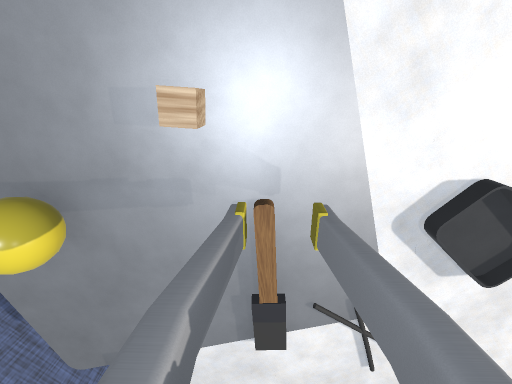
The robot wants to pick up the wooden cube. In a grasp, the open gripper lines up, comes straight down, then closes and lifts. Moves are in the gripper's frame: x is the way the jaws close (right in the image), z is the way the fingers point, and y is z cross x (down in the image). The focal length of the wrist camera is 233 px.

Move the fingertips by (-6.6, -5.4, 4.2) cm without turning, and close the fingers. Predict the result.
It's held firmly, and lifts cleanly.
